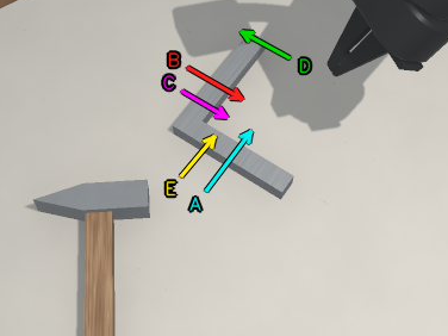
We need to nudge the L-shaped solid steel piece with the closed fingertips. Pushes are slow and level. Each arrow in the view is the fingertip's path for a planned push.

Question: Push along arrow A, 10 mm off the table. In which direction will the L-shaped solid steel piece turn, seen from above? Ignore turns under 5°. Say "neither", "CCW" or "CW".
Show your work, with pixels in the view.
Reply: The push goes from (206, 190) to (250, 132).
In the view, it goes mostly up.
The center of mass is at (229, 116).
The push's line passes right of the center of mass.
Pushing up, right of the center of mass, turns it counterclockwise.
Answer: CCW
